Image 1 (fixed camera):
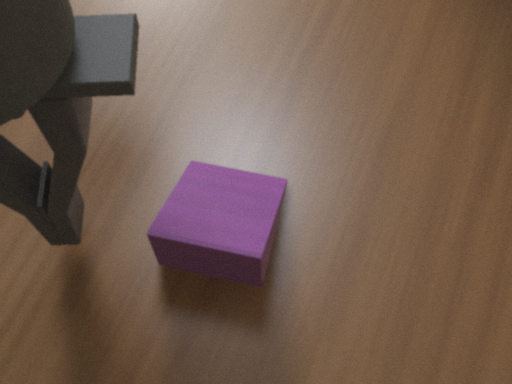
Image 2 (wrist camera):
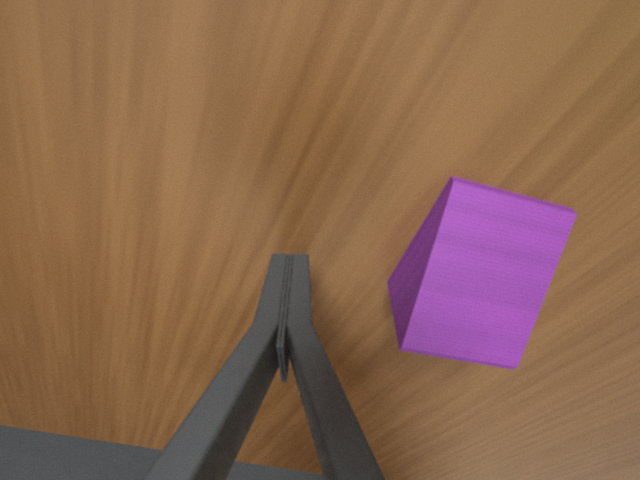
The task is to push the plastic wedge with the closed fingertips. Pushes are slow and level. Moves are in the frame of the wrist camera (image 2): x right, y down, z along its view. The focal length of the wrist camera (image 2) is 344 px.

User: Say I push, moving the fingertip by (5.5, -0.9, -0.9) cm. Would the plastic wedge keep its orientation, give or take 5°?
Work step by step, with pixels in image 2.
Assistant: The push goes from (291, 273) to (464, 247).
In image 2, it goes mostly right.
The center of mass is at (469, 282).
The push's line passes above the center of mass.
Pushing right, above the center of mass, turns it clockwise.
Answer: No

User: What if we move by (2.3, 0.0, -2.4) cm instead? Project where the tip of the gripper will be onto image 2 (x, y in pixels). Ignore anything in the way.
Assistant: (368, 282)
